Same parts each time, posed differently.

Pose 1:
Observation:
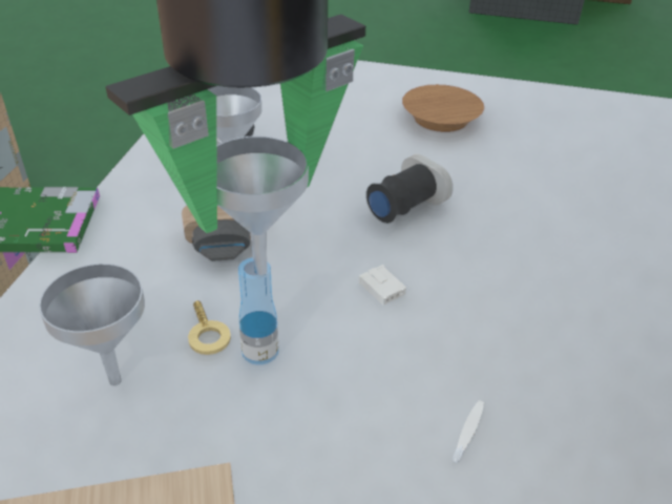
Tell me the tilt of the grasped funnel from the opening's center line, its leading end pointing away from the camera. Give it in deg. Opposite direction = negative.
0
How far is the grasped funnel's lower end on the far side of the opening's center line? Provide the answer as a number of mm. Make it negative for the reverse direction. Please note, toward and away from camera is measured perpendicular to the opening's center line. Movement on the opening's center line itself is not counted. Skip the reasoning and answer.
-4.4

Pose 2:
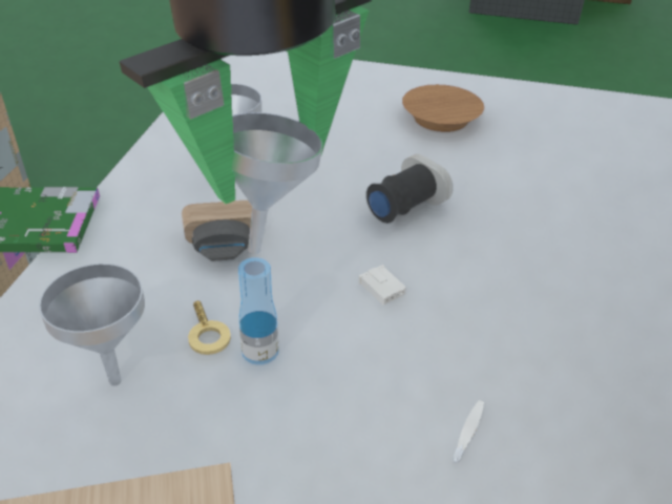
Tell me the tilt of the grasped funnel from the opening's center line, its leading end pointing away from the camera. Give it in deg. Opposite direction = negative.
-3
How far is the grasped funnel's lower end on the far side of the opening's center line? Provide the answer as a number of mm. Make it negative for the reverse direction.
+2.3

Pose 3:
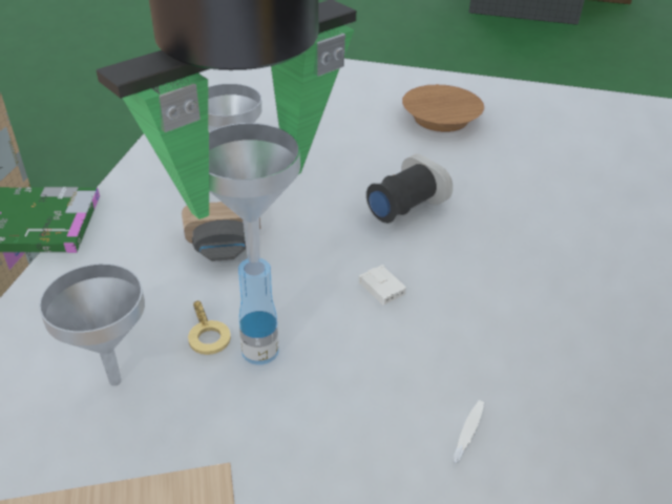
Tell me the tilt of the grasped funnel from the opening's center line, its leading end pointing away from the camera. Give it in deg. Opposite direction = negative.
0
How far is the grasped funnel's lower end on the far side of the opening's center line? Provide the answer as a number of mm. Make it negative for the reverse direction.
0.0

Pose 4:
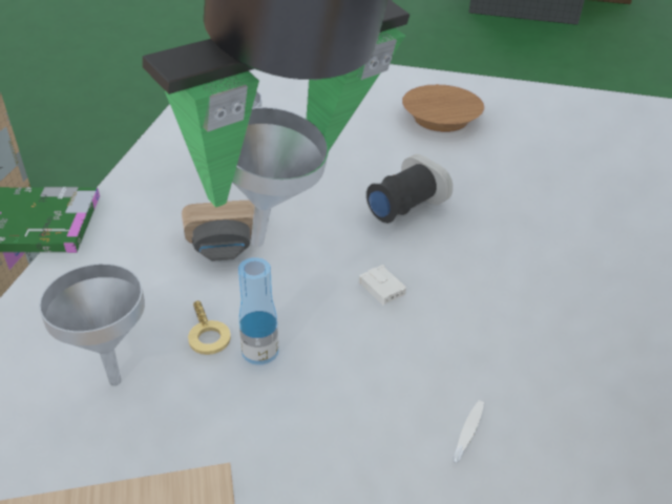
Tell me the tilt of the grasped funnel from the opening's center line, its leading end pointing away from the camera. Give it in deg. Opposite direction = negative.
+9
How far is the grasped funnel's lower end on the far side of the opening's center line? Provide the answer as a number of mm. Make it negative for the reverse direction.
-1.2

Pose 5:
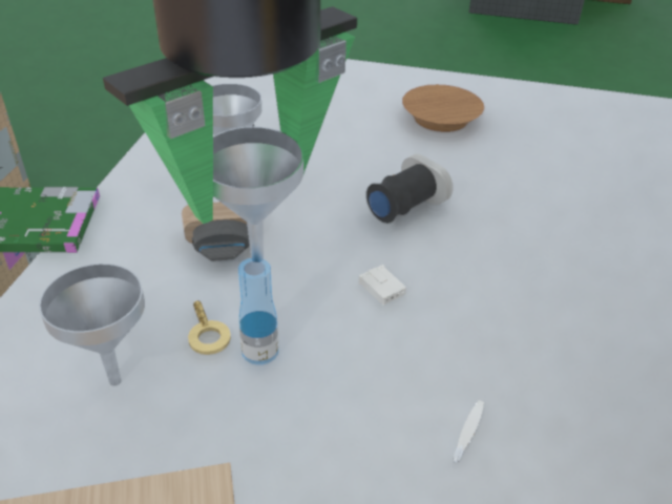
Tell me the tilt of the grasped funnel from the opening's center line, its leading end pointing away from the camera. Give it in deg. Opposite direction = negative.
+3
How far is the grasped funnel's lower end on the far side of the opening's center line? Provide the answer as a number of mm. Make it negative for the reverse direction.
+5.7

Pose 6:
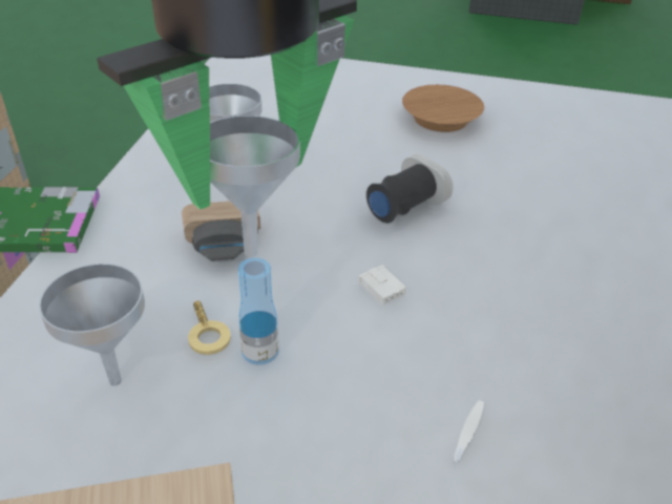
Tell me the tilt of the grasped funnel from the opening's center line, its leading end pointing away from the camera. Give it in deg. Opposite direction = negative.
-3
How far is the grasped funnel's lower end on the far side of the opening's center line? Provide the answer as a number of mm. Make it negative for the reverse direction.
+0.6

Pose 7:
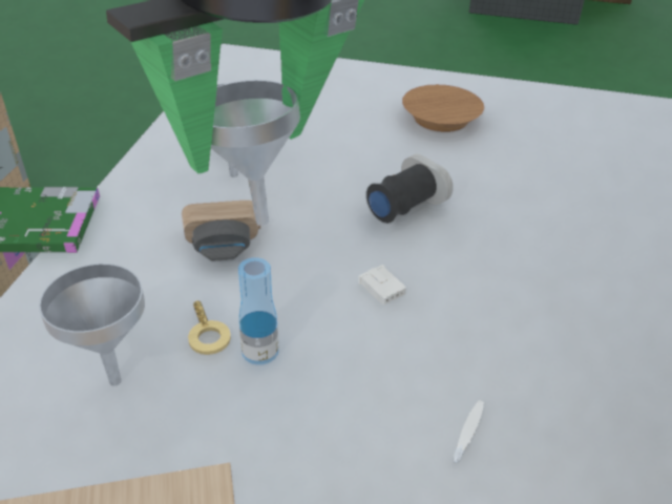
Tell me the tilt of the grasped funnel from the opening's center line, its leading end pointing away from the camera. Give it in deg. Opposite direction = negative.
-3
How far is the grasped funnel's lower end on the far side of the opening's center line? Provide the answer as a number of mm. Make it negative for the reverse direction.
+7.1

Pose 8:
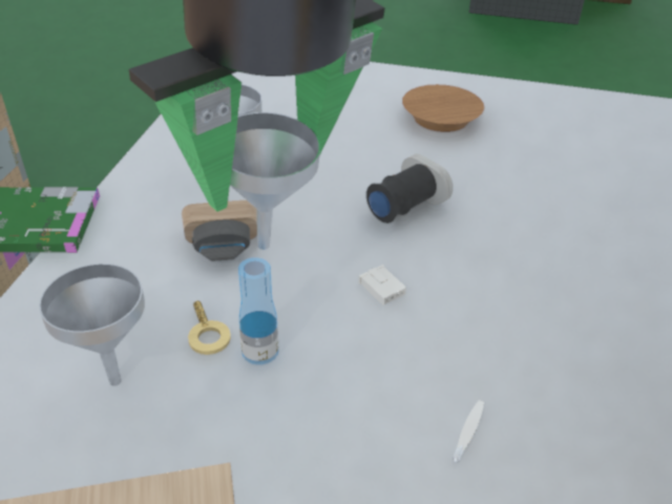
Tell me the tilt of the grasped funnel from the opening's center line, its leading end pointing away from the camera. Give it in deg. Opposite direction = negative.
+6
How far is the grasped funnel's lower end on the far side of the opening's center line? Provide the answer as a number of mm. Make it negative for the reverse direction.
+6.3
